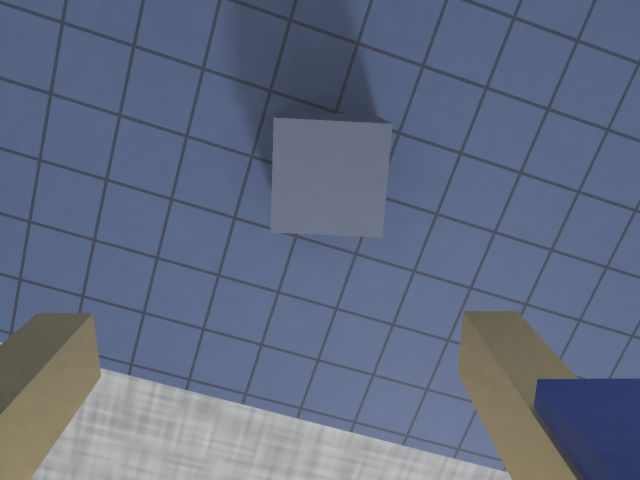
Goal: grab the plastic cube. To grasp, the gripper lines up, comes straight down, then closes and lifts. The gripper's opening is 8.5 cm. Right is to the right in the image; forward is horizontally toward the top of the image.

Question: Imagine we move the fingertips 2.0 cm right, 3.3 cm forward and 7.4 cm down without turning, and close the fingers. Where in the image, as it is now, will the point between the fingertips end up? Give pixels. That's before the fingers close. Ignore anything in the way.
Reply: (346, 156)

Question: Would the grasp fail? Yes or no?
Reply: No

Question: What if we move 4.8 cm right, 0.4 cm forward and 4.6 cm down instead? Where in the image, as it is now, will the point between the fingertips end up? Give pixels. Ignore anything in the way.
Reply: (437, 260)

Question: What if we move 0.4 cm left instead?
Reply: (265, 343)

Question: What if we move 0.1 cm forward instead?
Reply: (280, 340)
